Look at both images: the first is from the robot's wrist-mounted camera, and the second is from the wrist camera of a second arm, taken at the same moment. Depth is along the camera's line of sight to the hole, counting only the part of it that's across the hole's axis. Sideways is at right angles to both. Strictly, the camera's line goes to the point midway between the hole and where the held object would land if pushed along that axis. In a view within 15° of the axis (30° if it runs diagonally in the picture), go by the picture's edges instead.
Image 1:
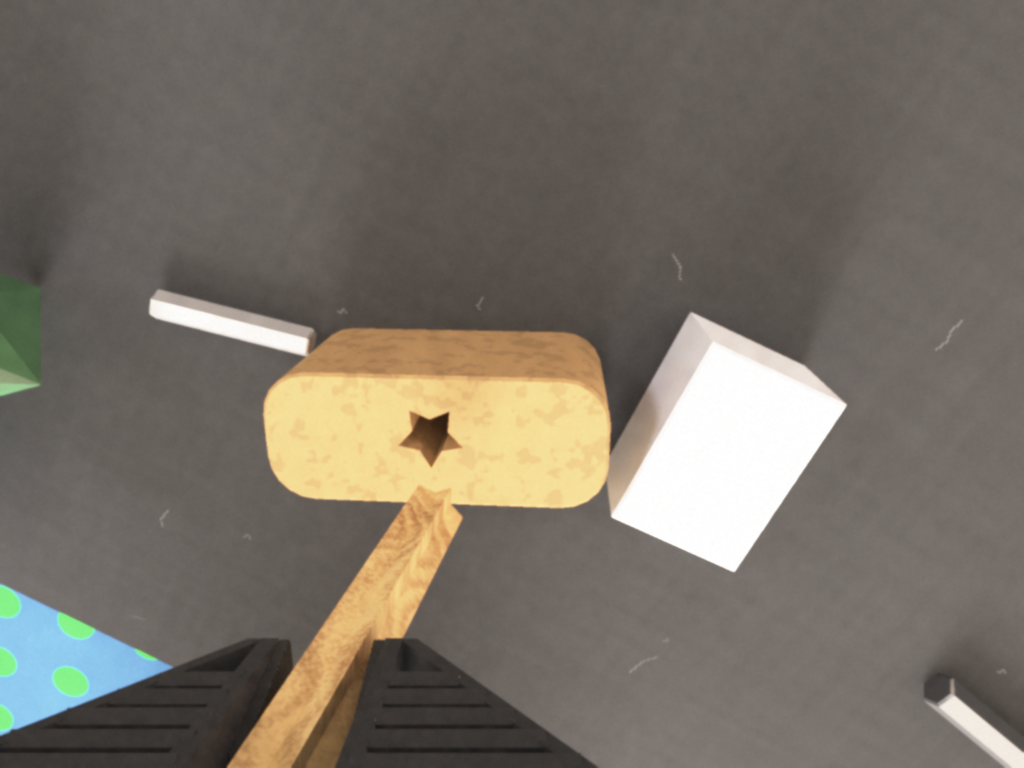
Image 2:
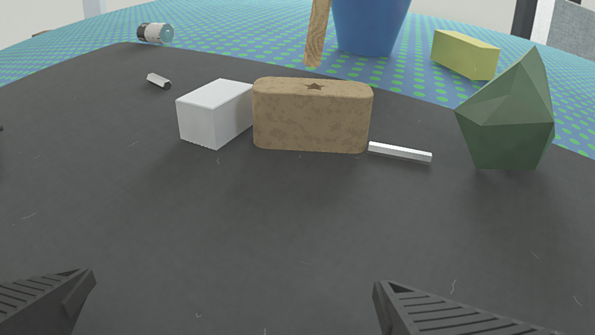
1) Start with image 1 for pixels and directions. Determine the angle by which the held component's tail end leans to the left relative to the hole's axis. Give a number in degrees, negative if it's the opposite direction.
6.1
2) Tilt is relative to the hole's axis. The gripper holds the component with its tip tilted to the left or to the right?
The tip is tilted to the right.
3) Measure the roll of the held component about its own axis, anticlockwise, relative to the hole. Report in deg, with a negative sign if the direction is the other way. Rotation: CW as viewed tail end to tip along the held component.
0.0
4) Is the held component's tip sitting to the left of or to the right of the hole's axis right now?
right
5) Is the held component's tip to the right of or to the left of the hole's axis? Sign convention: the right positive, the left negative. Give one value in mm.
5.3
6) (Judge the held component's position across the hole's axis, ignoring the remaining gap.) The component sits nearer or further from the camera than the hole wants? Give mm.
Further, 7.7 mm.
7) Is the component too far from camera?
Yes
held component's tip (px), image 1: [435, 506]
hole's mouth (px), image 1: [430, 436]
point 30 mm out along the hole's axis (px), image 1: [391, 523]
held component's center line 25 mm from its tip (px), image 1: [384, 594]
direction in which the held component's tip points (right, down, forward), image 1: [0.19, -0.31, 0.93]
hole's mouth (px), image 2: [314, 86]
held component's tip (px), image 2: [311, 65]
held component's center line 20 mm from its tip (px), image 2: [317, 28]
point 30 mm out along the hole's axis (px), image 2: [317, 27]
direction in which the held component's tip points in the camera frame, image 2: [-0.15, 0.82, 0.56]
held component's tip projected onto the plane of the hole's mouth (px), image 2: [310, 80]
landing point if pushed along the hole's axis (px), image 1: [443, 484]
